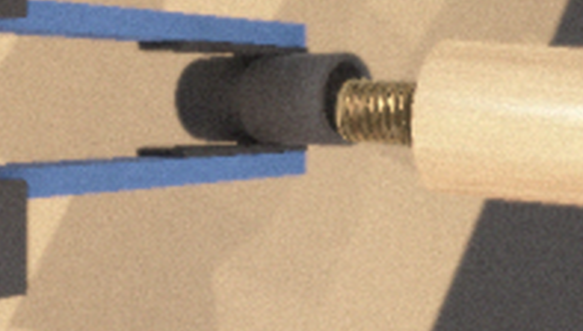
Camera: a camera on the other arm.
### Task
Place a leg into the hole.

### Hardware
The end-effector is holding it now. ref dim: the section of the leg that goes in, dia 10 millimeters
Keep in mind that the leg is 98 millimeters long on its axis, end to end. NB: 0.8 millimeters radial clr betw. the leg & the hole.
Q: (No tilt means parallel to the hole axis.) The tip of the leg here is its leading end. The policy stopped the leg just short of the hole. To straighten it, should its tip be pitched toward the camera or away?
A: Its tip should be pitched away from the camera.

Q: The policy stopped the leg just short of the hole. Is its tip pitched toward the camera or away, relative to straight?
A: Its tip is pitched toward the camera.

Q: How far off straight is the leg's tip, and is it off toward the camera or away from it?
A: 8°, toward the camera

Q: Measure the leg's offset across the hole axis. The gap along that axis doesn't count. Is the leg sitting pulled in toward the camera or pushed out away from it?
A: Pulled in toward the camera, 3.2 mm.

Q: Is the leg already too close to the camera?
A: Yes

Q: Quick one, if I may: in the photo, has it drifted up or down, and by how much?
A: Down, 1.6 mm

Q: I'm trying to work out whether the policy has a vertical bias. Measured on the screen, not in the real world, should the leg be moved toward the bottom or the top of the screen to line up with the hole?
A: Top

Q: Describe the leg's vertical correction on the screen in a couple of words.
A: Move it up

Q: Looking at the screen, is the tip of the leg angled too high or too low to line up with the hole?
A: Too high
